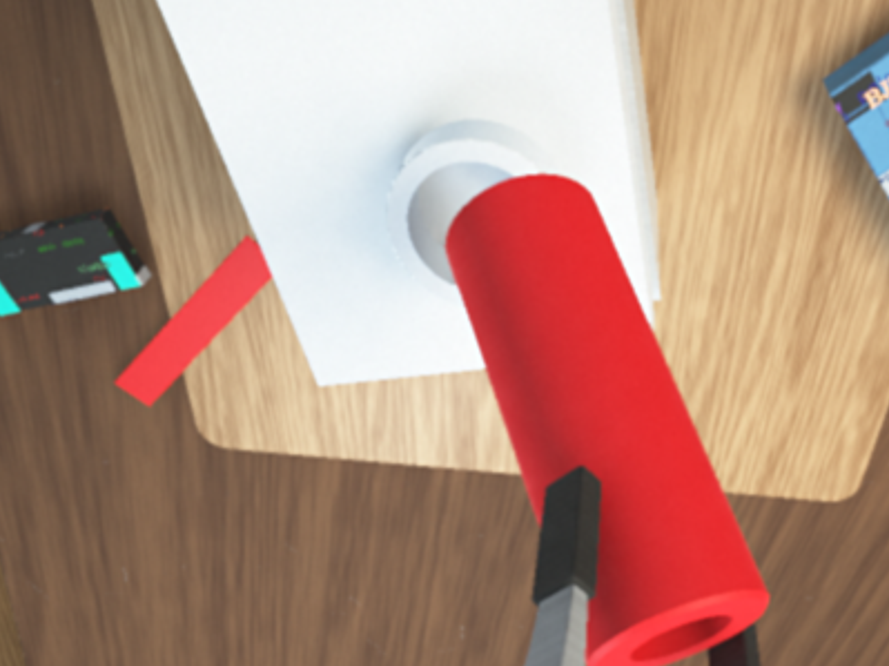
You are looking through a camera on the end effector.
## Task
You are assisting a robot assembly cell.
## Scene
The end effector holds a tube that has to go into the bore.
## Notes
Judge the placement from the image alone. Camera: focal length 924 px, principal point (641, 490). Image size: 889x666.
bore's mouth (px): (477, 230)
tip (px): (523, 233)
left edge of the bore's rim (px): (408, 207)
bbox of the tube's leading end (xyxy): [445, 173, 598, 286]
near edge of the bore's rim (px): (493, 165)
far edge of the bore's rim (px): (462, 289)
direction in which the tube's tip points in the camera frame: [-0.34, -0.86, 0.38]
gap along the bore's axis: 0.0296 m
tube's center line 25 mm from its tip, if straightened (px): (511, 289)
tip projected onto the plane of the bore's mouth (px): (535, 180)
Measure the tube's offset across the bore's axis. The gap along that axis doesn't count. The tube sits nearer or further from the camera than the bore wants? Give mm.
Nearer, 17.2 mm.
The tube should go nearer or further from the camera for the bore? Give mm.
Further, 17.2 mm.
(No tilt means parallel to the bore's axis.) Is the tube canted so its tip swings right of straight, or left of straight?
Left
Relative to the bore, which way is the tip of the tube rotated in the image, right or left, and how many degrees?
Left, 27 degrees
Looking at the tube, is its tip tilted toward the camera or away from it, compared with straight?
toward
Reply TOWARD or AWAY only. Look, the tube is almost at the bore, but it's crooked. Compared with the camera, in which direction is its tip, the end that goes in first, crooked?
TOWARD
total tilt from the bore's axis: 32°
